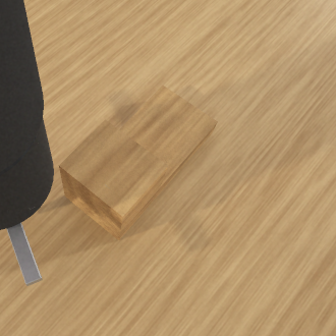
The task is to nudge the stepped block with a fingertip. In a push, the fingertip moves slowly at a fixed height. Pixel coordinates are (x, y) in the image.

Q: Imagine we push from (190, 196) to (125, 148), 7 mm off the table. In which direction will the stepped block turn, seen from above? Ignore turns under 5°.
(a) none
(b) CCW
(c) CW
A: b
